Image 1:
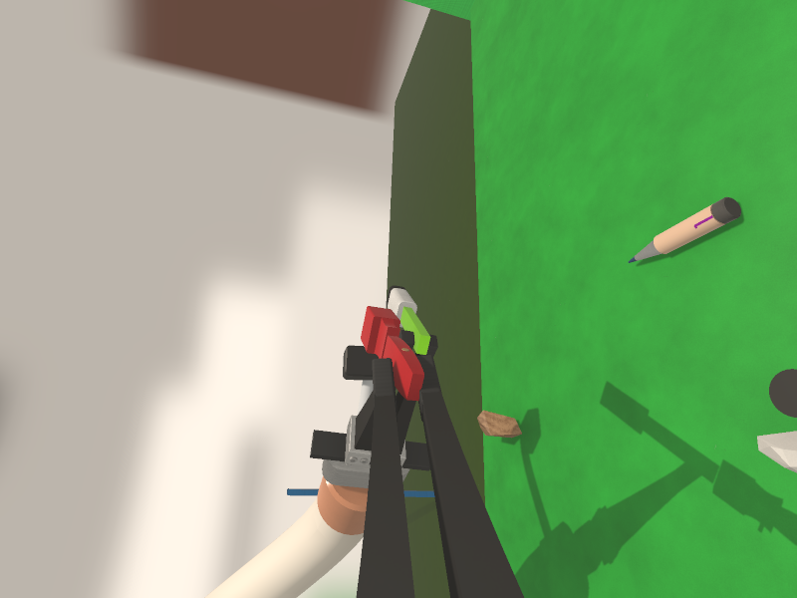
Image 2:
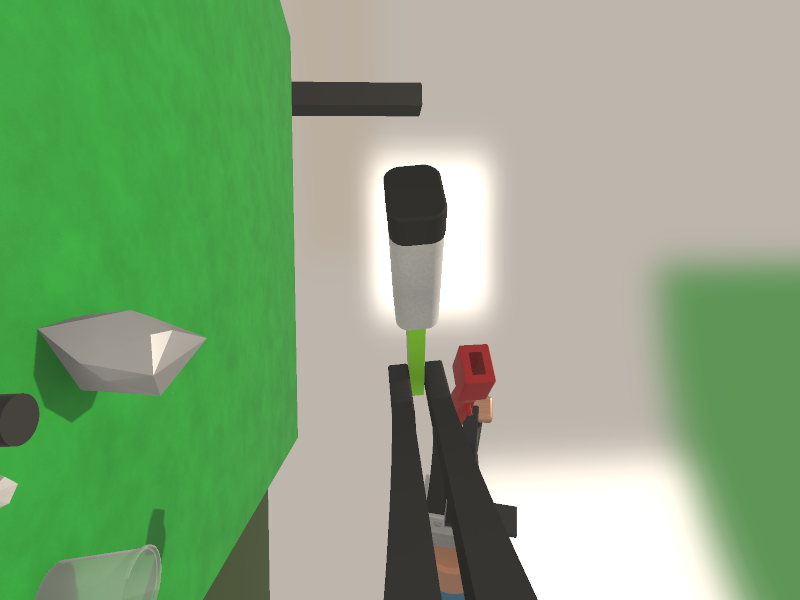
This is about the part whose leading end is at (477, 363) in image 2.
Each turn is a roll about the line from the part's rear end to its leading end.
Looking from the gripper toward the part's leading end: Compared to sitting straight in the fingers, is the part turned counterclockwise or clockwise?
Clockwise
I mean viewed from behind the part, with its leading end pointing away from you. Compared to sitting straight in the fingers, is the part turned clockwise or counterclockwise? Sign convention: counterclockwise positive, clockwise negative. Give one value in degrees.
-15
